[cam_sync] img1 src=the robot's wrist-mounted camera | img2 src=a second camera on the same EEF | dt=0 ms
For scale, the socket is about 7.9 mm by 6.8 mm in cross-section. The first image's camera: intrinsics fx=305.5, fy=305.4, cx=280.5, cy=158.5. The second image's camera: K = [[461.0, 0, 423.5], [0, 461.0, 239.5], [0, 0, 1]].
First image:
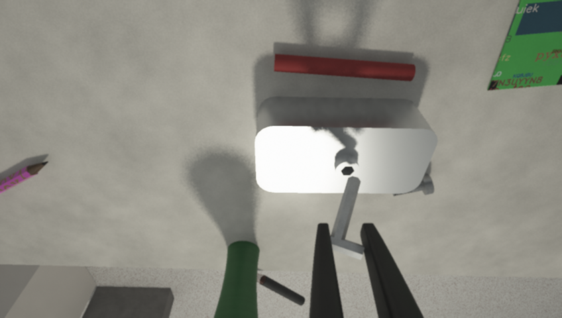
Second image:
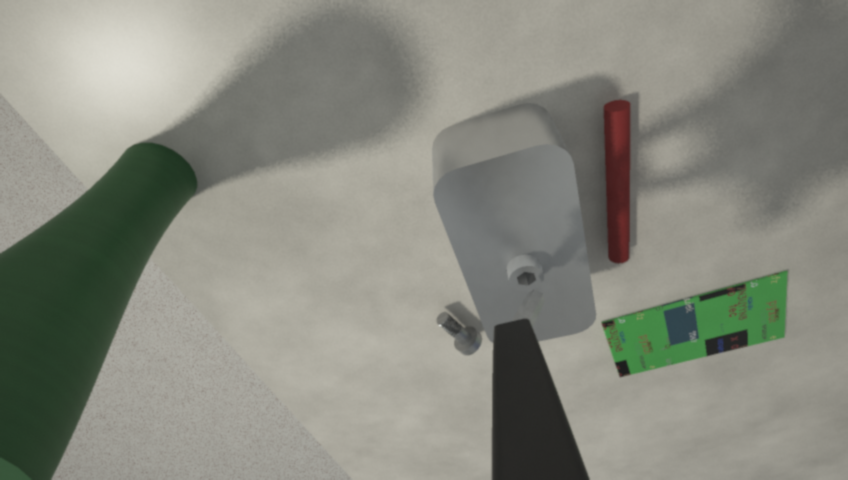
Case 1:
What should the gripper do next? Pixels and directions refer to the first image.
Tilt the grasped Allen key's back end 27° to the right and 14° toward the viewer, pivoting on its tip. Move the grasped Allen key 2.6 mm to the left and 1.0 mm away from the viewer. Then push it straight in.

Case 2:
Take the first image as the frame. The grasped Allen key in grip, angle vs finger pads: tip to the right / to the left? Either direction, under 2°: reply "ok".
right

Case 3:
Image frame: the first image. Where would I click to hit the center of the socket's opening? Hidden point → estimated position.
[347, 170]

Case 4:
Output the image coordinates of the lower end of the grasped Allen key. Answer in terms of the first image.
[354, 178]

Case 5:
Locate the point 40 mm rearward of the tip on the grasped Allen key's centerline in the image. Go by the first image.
[334, 250]

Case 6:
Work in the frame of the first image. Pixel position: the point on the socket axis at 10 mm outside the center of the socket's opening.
[350, 183]

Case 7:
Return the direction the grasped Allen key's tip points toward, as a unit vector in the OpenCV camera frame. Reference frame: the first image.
[0.35, -0.82, 0.45]

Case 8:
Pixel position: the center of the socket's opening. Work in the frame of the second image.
[526, 278]

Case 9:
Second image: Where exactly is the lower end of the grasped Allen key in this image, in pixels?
[536, 297]

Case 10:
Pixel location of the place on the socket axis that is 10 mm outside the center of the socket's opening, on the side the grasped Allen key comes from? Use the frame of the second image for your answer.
[531, 297]

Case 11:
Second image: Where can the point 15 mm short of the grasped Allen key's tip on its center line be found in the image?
[525, 318]

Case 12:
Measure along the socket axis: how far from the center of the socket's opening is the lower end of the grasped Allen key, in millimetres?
8.3 mm

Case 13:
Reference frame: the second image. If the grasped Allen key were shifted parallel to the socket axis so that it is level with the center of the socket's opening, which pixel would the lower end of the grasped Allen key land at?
[532, 281]

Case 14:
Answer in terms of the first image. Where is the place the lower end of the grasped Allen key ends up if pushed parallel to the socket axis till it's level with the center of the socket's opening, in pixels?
[351, 168]
